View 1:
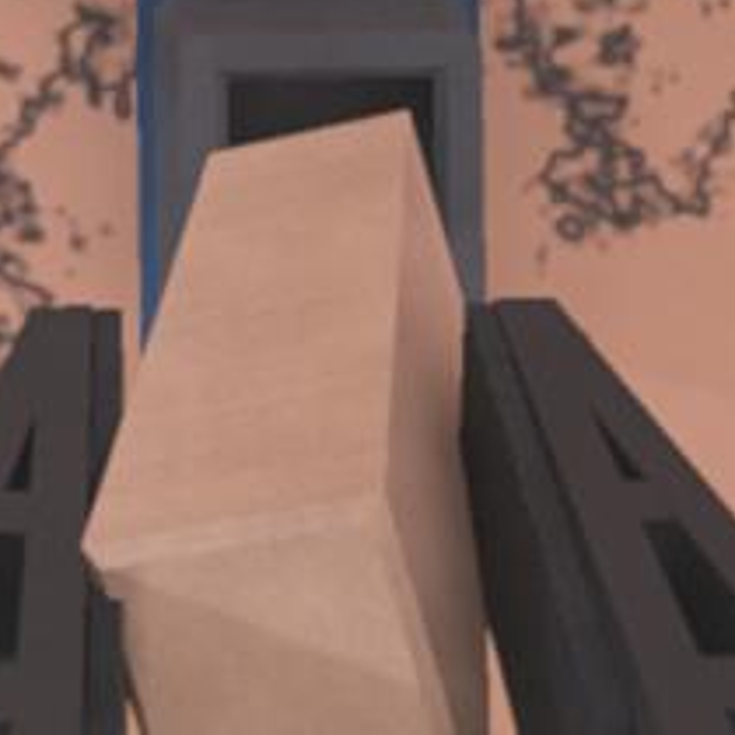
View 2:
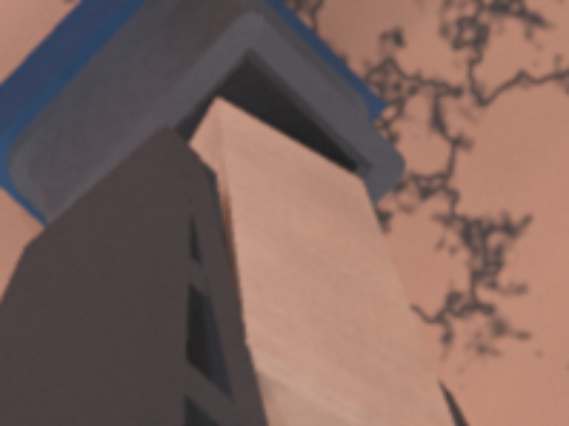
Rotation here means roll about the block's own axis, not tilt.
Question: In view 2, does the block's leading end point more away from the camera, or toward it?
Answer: away
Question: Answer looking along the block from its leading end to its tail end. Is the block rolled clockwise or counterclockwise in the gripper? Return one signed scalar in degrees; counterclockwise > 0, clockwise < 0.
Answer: -16
